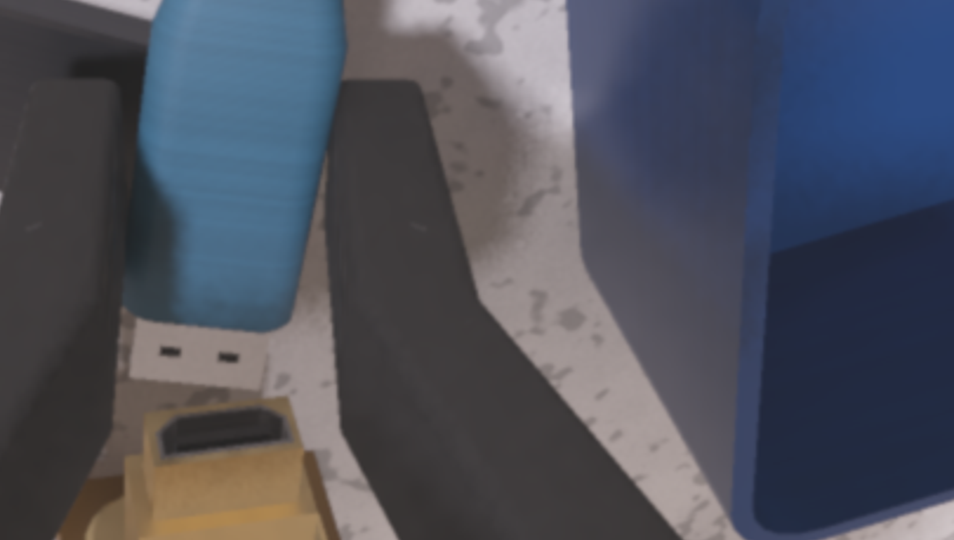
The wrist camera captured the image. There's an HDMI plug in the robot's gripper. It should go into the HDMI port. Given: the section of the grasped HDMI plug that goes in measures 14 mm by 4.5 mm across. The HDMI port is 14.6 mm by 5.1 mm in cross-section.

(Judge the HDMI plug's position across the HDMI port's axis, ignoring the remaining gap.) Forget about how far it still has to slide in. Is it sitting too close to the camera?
Yes

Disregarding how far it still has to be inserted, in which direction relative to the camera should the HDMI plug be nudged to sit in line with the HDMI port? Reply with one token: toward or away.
away

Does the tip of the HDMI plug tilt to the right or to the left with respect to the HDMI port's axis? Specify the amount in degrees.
5° left

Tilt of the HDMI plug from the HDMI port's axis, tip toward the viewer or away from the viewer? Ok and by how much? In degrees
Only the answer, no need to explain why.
8° toward

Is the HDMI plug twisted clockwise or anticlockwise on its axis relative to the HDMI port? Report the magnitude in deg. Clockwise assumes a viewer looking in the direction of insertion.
11° clockwise

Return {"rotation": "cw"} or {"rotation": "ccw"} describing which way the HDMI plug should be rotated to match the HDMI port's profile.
{"rotation": "ccw"}

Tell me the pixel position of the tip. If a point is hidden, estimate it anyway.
(194, 371)

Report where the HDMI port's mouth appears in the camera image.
(223, 430)

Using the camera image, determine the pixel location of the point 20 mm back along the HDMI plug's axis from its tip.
(219, 220)

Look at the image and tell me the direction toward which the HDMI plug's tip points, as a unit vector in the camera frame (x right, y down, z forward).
[-0.14, 0.85, 0.50]

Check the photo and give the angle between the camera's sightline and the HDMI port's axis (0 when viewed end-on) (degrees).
40

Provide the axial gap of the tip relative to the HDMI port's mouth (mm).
14.0

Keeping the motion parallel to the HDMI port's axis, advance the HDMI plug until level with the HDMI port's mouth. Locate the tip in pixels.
(190, 455)
